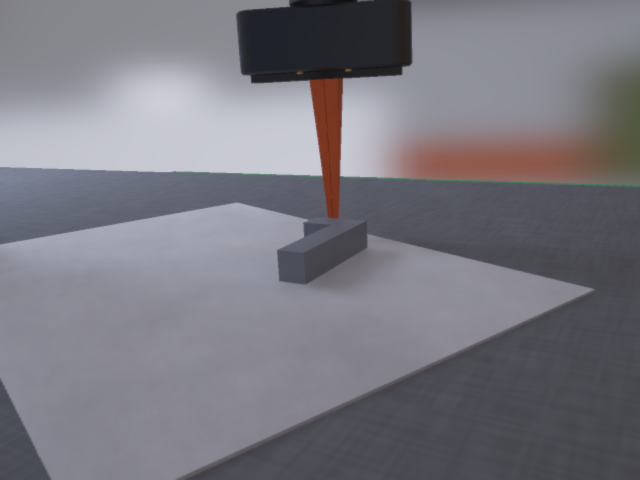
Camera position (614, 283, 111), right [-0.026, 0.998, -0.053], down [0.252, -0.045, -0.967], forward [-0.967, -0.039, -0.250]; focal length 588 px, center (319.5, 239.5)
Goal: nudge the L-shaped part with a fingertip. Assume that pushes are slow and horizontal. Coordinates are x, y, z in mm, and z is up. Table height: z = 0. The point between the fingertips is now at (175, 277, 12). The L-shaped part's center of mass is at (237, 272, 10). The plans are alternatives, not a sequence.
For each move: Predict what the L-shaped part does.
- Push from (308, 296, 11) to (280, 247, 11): It slides, and turns clockwise by about 20° (seen from above).
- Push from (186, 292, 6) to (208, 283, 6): It slides along with almost no turn.
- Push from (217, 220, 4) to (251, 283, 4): It slides, and turns counterclockwise by about 20° (seen from above).
